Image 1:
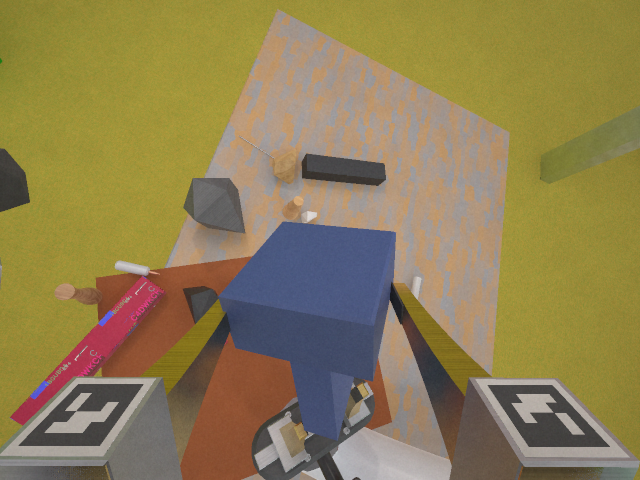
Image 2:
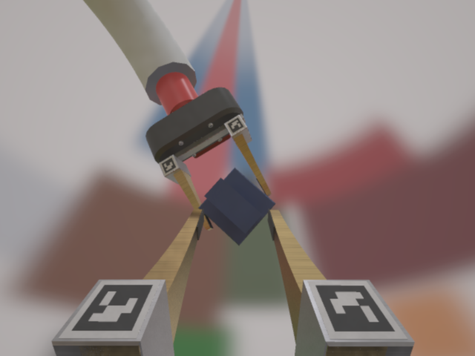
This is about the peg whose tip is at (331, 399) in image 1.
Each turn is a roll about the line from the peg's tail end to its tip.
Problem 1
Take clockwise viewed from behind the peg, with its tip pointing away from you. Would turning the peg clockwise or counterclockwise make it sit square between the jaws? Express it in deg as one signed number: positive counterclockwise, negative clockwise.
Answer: 18.4
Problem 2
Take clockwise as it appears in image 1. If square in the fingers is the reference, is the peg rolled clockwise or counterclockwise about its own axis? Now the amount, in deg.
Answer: 18.4° clockwise
